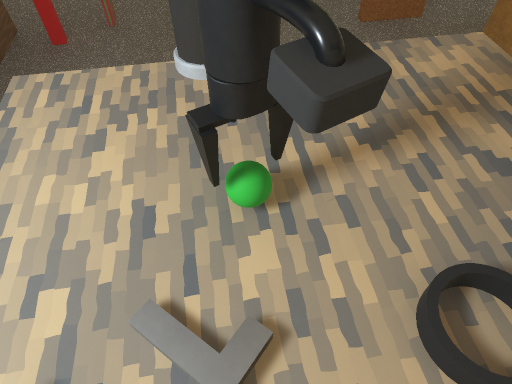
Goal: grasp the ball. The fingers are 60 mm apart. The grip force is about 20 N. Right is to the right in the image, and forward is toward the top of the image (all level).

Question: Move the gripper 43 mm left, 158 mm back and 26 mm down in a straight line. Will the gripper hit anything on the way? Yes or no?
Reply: Yes
